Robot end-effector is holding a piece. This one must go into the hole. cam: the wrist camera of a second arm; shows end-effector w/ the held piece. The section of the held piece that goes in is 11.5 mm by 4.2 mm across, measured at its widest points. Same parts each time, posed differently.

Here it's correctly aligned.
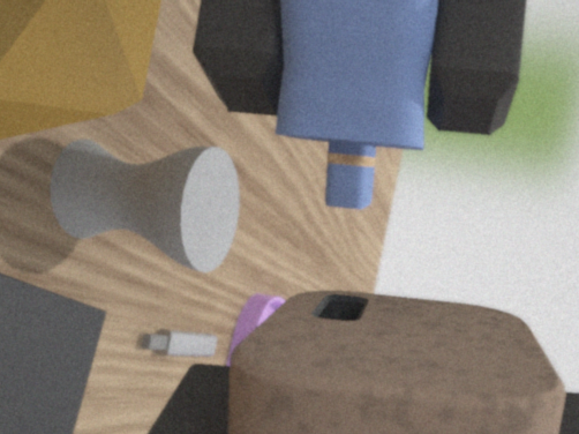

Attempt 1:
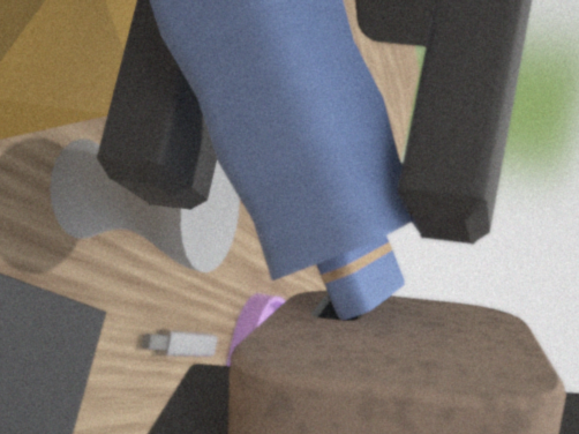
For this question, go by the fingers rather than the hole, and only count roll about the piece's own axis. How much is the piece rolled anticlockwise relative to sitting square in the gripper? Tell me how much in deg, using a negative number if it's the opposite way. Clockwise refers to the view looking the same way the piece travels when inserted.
-9

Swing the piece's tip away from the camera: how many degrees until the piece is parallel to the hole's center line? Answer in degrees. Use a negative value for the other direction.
5

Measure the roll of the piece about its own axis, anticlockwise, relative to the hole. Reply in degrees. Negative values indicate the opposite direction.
-21

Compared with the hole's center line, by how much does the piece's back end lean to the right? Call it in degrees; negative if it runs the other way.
-27

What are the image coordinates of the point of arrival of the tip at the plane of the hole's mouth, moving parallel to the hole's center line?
[373, 315]

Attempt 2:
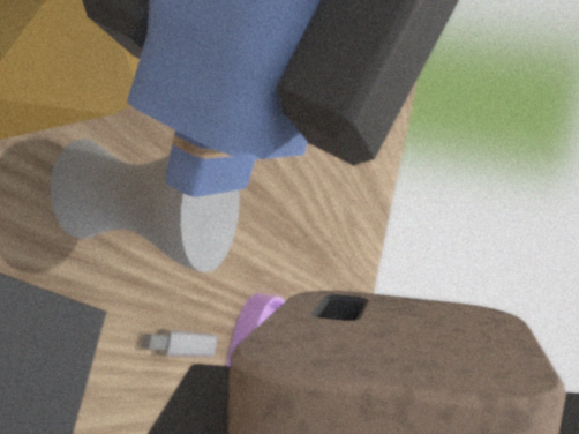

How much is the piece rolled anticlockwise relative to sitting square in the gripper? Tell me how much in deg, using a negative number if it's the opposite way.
0

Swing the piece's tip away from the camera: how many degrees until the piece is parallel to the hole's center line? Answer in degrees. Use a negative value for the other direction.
-14

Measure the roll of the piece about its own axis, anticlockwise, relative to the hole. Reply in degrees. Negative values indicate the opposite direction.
-15

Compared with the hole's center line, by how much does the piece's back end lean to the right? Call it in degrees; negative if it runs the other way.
14

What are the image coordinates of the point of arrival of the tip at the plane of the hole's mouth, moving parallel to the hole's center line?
[207, 293]

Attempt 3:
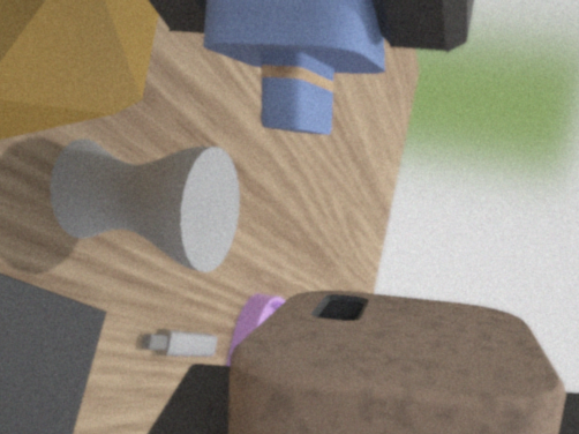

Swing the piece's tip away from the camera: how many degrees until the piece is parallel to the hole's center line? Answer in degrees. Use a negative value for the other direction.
0

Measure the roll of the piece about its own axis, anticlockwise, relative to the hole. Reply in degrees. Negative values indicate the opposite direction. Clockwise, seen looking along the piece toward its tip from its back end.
-8

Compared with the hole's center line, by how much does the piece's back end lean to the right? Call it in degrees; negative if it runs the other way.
-1

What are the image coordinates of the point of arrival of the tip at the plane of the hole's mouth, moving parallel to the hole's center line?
[289, 311]
